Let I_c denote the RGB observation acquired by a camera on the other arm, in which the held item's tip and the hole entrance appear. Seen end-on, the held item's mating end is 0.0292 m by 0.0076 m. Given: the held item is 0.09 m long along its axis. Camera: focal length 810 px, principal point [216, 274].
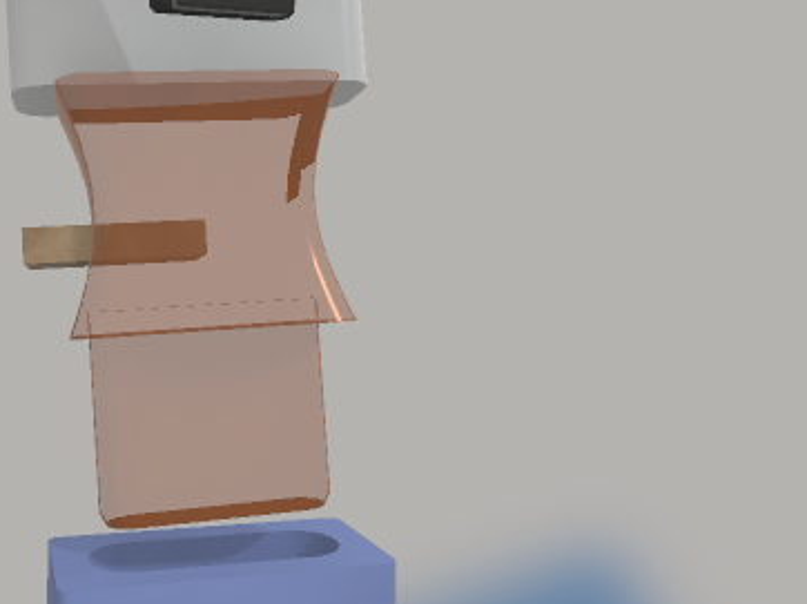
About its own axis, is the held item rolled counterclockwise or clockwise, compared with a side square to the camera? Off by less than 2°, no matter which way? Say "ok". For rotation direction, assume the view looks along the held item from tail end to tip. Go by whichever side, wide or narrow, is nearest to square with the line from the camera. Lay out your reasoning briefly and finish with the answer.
Across its tip, its midline runs from [107, 524] to [322, 501]
Square to the camera, that would run from [108, 520] to [326, 505]
So it's rolled about 9° counterclockwise
=> Counterclockwise
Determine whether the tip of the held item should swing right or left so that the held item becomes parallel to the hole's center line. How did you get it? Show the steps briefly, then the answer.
Tip at [217, 512]
50 mm back along its center line: [192, 118]
If it were straight, that would be at [222, 114]
The difference has a component of 30.1 px left
At about 7.89 px/mm, that's 30.1 / 7.89 = 3.8 mm
Its tail end leans asin(3.8 / 50) = 4° that way, so its tip points right
=> Left
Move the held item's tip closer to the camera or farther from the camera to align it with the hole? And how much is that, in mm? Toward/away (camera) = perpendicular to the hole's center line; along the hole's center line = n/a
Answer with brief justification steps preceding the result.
Tip at [217, 512], hole at [216, 549]
Gap along the axis ≈ 4.6 mm
Pushed straight in, it lands at [217, 549]
Its miss has a component of 0.0 px farther from the camera
Scale that way ≈ 2.68 px/mm
Offset = 0.0 / 2.68 = 0.0 mm
=> 0.0 mm
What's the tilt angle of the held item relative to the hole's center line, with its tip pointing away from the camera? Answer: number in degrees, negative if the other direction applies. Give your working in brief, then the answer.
Tip at [217, 512]
50 mm back along its center line: [192, 118]
If it were straight, that would be at [222, 114]
The difference has a component of 3.2 px farther from the camera
At about 1.58 px/mm, that's 3.2 / 1.58 = 2.0 mm
Its tail end leans asin(2.0 / 50) = 2° that way, so its tip points closer to the camera
=> -2
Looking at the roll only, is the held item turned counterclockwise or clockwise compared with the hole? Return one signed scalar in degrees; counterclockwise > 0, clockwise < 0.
-6
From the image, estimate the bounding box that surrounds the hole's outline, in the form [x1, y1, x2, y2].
[87, 530, 339, 571]
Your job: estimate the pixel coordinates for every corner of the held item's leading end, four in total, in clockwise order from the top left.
[106, 517], [314, 495], [330, 507], [108, 531]
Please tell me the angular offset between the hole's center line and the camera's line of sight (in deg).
71
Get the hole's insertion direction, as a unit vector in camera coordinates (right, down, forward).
[-0.01, 1.00, 0.00]
